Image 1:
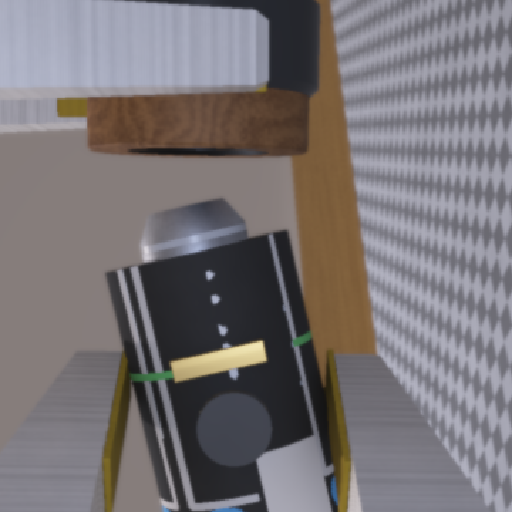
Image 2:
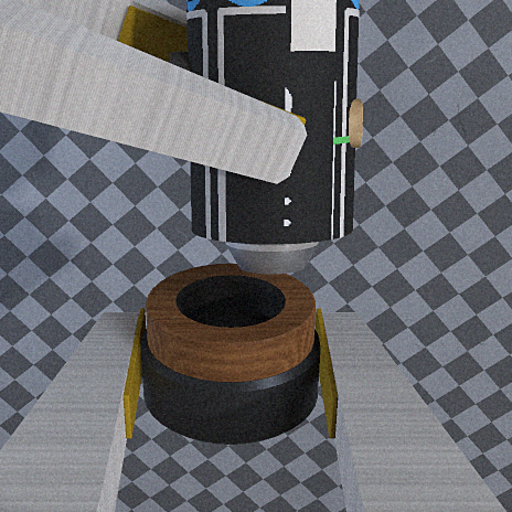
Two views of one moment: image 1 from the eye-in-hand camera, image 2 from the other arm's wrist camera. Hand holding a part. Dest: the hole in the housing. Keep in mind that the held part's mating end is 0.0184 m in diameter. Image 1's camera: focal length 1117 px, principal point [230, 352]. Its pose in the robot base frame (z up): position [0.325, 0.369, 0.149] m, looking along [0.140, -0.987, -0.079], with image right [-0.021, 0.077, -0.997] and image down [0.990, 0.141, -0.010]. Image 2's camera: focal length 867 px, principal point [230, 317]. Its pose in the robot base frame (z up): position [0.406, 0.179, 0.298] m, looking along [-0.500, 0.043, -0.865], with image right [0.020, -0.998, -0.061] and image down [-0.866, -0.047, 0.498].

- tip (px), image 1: [185, 206]
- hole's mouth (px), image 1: [198, 152]
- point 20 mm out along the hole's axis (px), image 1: [196, 276]
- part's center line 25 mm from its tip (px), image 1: [219, 349]
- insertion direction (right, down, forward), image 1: [0.01, -0.99, -0.12]
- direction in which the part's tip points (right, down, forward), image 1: [-0.23, -0.97, -0.11]
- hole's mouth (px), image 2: [230, 299]
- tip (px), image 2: [271, 267]
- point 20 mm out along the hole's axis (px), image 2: [230, 210]
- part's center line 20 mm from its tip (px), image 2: [272, 166]
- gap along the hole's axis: 8.7 mm
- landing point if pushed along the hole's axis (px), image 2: [270, 304]
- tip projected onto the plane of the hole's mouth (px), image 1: [186, 154]

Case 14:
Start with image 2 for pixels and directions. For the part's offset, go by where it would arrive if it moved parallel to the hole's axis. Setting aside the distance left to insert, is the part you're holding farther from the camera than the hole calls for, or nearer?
Nearer

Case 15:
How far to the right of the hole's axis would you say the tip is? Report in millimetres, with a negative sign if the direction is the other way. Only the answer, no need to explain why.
+8.4

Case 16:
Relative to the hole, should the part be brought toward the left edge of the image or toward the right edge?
It should be brought toward the left edge.

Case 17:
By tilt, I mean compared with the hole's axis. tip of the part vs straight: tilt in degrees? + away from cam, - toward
-14°

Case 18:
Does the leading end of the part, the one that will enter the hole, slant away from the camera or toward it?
toward

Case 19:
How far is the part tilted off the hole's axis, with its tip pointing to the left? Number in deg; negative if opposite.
-1

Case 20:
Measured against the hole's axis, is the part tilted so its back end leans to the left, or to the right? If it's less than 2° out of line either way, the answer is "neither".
neither

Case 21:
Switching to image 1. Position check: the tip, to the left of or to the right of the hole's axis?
left

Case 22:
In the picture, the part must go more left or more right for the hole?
More right
